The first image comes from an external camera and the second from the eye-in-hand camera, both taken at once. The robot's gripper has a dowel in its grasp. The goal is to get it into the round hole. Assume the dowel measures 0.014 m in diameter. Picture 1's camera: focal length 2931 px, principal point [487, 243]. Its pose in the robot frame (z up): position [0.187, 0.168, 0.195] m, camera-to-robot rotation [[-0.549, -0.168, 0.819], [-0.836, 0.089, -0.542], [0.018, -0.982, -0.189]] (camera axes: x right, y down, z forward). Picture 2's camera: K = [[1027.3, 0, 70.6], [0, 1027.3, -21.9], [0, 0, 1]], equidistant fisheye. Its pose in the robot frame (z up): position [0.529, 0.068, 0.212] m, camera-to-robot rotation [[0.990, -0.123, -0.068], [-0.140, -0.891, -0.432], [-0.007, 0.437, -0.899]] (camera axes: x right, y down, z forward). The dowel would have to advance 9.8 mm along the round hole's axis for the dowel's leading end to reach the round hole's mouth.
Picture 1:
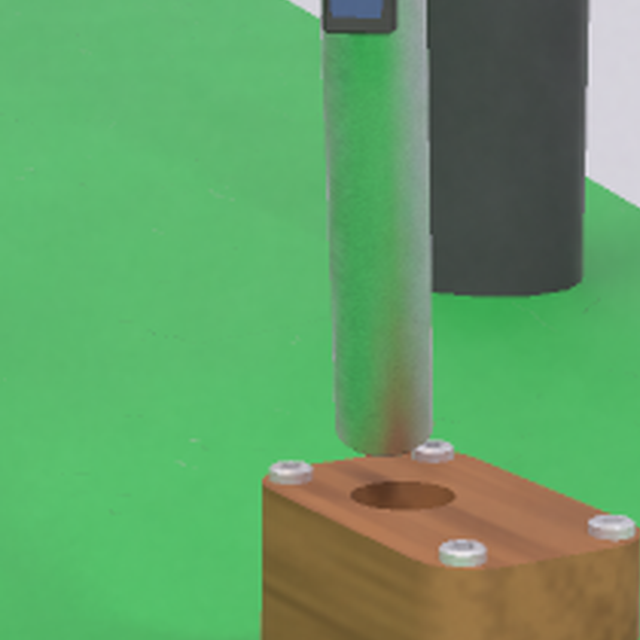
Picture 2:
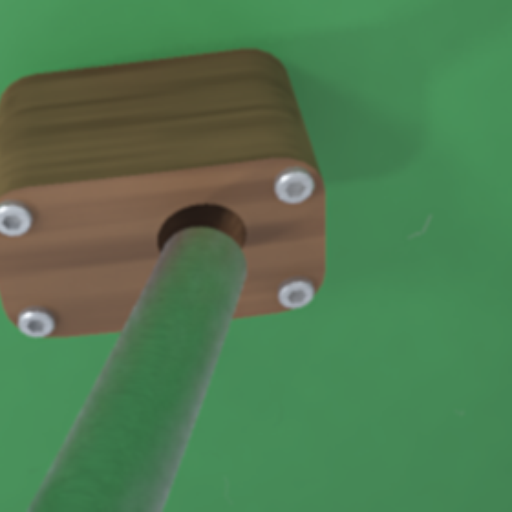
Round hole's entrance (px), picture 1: [403, 495]
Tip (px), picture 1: [384, 433]
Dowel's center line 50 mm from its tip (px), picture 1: [376, 127]
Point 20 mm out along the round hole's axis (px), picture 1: [404, 360]
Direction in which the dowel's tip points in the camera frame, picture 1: [0.00, 0.85, 0.52]
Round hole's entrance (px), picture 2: [201, 238]
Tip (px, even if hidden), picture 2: [205, 262]
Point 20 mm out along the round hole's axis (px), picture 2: [213, 321]
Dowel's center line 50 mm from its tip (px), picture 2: [117, 465]
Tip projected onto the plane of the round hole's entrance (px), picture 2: [199, 223]
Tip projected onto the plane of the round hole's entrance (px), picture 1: [384, 499]
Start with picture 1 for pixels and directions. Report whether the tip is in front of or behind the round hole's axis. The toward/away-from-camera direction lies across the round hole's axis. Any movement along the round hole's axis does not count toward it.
In front
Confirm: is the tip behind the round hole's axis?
No
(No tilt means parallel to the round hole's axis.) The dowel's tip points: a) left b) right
b
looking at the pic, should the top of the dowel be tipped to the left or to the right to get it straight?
right
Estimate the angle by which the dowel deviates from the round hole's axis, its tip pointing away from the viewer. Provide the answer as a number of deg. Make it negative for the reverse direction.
21
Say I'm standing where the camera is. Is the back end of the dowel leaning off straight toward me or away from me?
Toward
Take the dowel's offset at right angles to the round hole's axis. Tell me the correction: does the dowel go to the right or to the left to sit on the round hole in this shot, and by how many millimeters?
To the right, 2.7 millimeters
